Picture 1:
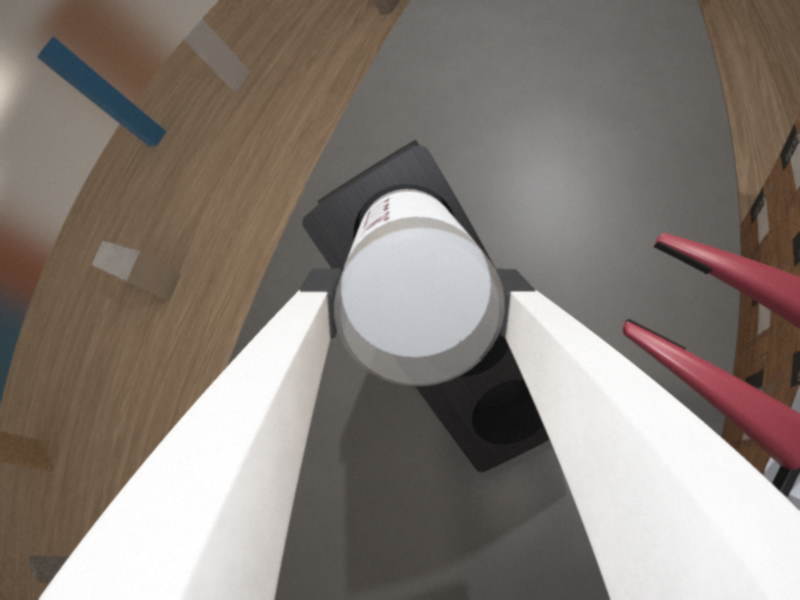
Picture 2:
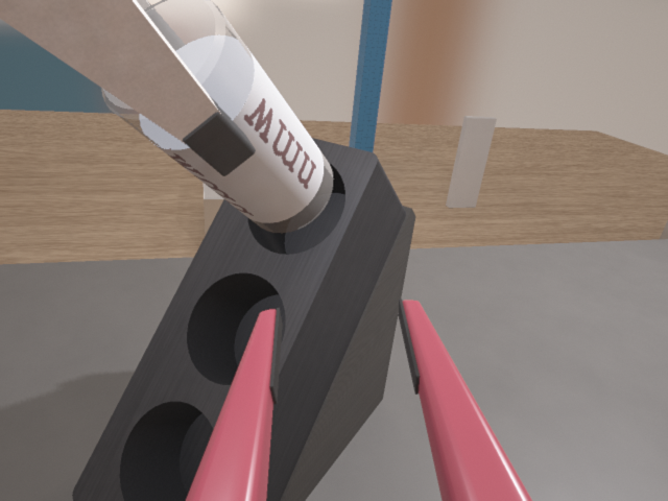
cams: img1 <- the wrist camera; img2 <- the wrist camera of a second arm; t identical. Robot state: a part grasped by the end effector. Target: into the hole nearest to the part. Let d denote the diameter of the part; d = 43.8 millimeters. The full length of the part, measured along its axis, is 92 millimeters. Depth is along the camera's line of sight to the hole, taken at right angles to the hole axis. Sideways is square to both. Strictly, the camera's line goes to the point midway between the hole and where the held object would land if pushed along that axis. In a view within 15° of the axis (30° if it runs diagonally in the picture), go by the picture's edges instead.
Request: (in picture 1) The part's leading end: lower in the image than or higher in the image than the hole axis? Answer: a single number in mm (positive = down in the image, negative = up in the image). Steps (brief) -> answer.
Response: Leading end at [407, 235], hole at [405, 236]
Gap along the axis ≈ 10.5 mm
Pushed straight in, it lands at [406, 230]
Its miss has a component of 5.7 px up in the image
Scale that way ≈ 1.99 px/mm
Offset = 5.7 / 1.99 = 2.9 mm
So: -2.9
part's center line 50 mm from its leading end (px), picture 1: [412, 266]
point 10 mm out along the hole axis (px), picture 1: [406, 241]
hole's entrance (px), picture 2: [294, 203]
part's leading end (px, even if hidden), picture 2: [290, 190]
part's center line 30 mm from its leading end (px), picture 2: [259, 158]
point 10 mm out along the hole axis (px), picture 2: [285, 194]
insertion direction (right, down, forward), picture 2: [0.34, 0.33, 0.88]
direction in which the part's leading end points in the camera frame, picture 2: [0.34, 0.33, 0.88]
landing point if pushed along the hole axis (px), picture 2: [299, 200]
